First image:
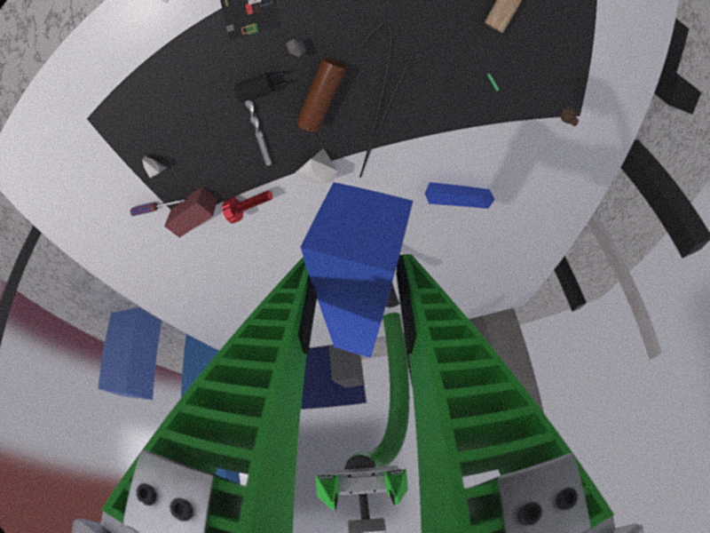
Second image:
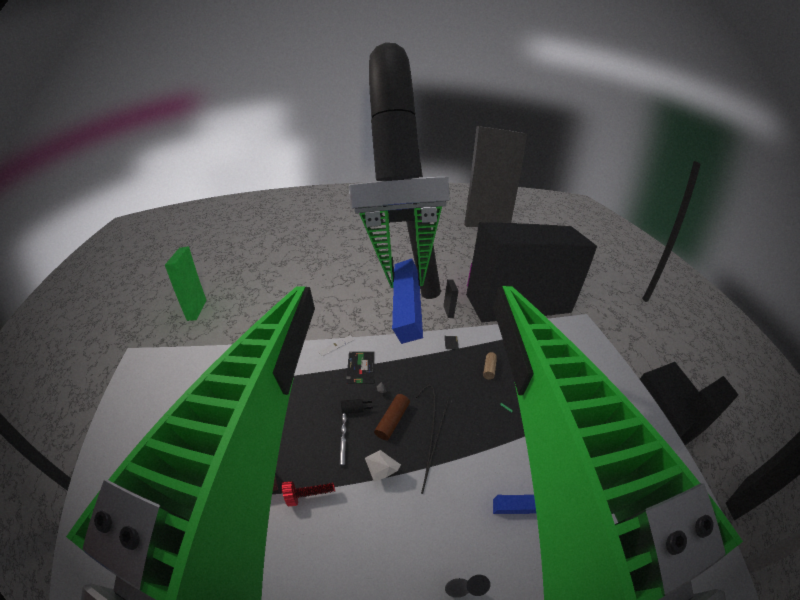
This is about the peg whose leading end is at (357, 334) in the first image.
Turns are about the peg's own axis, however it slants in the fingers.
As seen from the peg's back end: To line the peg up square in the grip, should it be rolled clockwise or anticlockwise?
anticlockwise

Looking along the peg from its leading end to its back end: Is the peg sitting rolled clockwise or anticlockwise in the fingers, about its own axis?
anticlockwise

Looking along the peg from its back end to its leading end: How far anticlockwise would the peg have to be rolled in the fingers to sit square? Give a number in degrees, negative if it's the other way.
17

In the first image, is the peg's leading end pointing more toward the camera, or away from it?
away

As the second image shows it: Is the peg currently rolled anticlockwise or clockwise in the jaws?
anticlockwise
